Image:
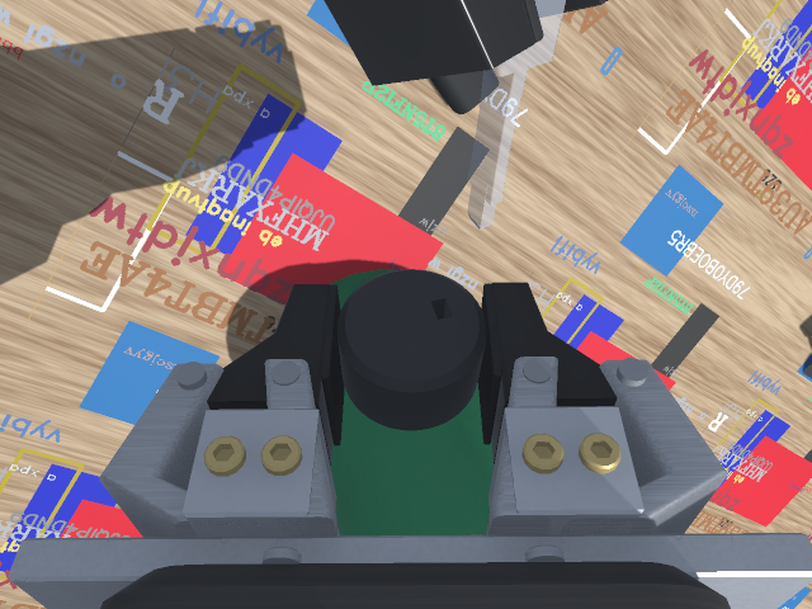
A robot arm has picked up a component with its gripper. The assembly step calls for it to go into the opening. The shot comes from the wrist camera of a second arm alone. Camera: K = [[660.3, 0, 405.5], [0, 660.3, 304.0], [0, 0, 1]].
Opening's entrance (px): (441, 308)
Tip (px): (479, 222)
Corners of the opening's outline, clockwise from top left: (430, 301), (445, 298), (453, 316), (437, 319)
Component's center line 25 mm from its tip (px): (502, 83)
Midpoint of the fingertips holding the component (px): (501, 35)
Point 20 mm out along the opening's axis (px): (449, 233)
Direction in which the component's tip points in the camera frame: [-0.03, 0.60, 0.80]
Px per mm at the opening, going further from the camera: 4.4
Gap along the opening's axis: 21 mm
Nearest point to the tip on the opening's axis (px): (449, 228)
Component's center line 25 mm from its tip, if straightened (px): (499, 84)
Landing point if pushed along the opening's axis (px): (467, 302)
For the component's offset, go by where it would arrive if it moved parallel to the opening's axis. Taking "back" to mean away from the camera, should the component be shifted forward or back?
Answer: forward
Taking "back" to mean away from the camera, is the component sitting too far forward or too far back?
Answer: too far back
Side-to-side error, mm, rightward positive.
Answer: 4 mm
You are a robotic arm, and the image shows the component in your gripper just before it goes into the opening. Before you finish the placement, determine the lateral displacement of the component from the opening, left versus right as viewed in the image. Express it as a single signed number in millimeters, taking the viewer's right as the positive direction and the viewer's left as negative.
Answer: +4 mm
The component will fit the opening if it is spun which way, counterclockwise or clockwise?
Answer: clockwise
